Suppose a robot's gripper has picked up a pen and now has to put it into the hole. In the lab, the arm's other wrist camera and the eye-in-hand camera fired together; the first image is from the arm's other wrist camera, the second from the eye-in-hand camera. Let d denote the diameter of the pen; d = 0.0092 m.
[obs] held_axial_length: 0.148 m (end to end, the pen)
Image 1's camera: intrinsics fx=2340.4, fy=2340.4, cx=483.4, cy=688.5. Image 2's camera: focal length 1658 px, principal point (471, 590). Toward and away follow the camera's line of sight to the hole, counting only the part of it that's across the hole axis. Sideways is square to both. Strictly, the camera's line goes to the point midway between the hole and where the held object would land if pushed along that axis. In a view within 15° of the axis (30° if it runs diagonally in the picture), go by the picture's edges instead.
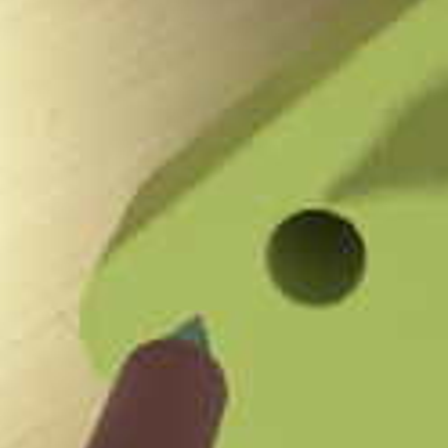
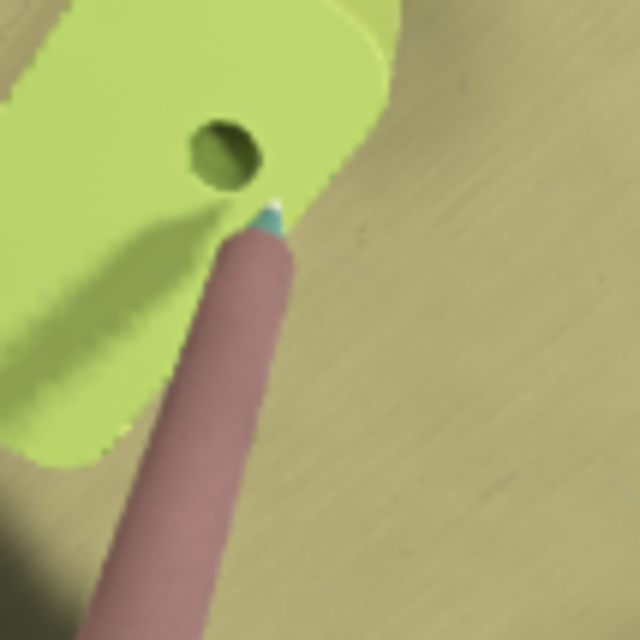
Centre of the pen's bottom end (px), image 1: (197, 319)
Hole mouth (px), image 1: (317, 258)
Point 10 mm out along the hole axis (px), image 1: (309, 289)
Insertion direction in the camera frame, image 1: [0.01, -0.46, 0.89]
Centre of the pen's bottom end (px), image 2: (274, 203)
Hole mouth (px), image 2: (223, 157)
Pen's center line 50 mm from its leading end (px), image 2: (214, 399)
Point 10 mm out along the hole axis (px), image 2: (212, 186)
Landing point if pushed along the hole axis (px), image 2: (292, 146)
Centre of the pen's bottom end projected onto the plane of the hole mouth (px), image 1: (221, 255)
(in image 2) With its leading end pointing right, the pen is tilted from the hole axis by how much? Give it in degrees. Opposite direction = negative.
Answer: 0
